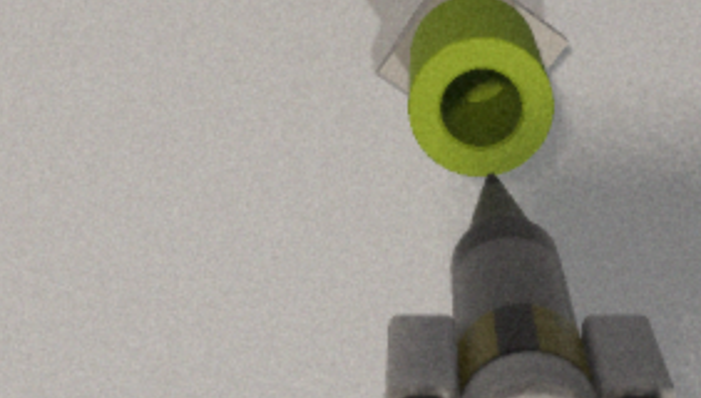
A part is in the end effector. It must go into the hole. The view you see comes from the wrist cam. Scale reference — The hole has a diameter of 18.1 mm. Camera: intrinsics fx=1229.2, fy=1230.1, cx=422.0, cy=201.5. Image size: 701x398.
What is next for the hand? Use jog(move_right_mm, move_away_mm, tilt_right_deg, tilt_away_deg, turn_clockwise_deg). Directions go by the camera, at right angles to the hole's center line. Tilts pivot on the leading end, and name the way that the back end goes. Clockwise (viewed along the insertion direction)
jog(0.0, 0.0, 0, 0, 0)
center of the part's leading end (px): [491, 176]
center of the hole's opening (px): [481, 109]
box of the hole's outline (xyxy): [440, 69, 522, 147]
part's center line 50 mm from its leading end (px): [509, 293]
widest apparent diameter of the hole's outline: 82 px
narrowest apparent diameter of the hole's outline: 78 px
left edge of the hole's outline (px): [440, 115]
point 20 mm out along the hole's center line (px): [485, 137]
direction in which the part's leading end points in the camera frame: [0.00, -0.37, 0.93]
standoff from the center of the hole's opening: 42.9 mm
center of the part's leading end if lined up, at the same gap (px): [491, 176]
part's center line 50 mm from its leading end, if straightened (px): [508, 291]
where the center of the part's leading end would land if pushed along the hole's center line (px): [481, 109]
